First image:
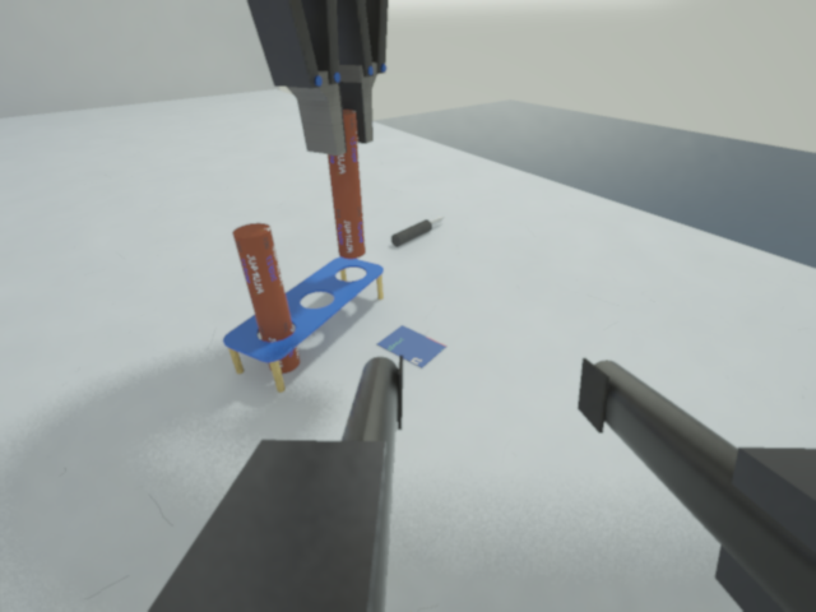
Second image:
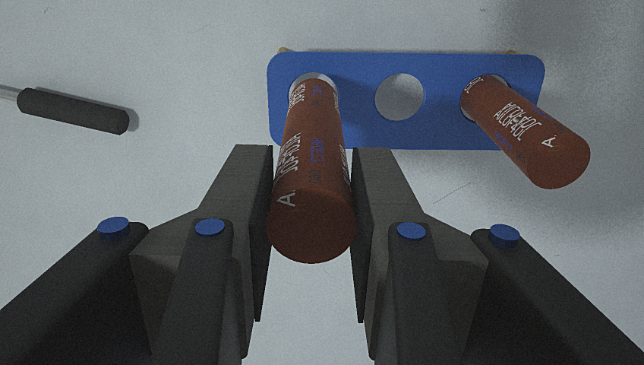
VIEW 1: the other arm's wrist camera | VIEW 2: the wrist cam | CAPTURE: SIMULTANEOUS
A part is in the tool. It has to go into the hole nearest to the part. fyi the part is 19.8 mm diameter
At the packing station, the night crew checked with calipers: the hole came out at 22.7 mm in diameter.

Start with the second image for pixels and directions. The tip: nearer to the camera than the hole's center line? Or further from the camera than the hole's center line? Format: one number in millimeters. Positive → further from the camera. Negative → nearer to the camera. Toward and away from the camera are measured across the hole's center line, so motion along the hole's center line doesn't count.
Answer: -3.6

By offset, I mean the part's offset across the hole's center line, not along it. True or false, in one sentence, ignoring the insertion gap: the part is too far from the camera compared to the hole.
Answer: False, it is not too far from the camera.

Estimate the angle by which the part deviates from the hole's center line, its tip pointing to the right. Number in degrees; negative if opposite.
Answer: 0.0

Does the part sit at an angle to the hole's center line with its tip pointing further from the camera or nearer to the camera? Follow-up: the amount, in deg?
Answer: Further, 1.1°

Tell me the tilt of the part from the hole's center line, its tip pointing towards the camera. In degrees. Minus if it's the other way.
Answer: -1.1
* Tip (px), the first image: [352, 252]
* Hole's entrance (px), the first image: [350, 272]
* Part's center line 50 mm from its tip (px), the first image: [345, 184]
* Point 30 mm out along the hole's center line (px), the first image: [346, 235]
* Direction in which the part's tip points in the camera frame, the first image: [0.01, 0.82, 0.57]
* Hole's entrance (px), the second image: [313, 97]
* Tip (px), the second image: [313, 102]
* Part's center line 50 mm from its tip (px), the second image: [312, 149]
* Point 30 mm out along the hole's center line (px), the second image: [312, 120]
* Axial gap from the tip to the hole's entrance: 17.6 mm
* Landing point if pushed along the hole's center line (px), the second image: [314, 90]
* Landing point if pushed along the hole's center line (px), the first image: [354, 274]

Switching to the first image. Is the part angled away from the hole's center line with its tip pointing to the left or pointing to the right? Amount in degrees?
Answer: Left, 0.8°

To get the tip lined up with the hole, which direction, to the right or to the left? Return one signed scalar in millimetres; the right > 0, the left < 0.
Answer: -2.6
